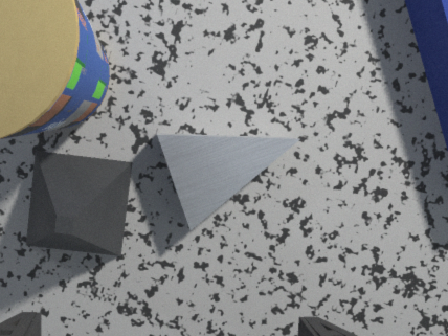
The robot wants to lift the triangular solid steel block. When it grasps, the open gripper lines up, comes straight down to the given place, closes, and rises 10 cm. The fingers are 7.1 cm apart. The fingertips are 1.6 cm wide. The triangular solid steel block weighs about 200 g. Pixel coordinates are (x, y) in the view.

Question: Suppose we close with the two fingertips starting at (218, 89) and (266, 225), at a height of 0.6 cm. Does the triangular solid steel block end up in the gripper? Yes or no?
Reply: Yes
